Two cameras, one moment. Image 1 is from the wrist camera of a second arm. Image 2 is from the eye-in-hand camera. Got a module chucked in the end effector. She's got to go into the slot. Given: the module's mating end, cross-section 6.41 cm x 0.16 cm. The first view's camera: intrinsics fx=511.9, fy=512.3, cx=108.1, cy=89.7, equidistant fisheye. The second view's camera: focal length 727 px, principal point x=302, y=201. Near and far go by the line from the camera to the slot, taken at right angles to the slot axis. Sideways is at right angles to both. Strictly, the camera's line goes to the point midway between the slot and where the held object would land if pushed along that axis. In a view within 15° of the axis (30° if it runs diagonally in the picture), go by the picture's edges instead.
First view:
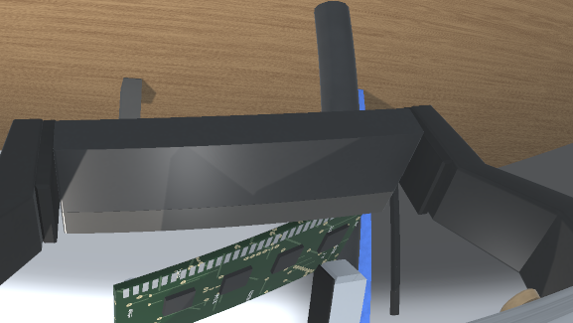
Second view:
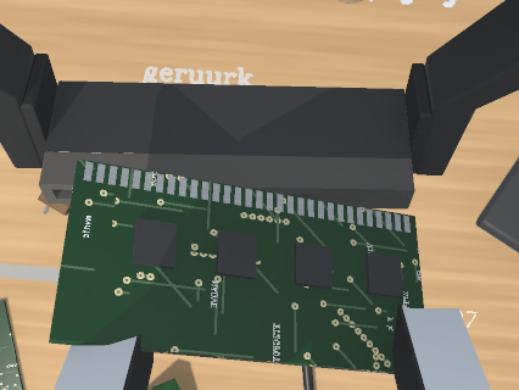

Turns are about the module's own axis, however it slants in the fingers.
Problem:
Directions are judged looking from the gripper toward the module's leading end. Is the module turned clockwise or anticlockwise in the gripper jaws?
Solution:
Clockwise
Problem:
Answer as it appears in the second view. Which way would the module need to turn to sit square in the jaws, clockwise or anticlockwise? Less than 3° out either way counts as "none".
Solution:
Anticlockwise
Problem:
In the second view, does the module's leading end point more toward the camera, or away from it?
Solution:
Away
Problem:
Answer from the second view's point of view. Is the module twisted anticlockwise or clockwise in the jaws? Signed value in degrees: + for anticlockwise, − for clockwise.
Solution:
-17.7
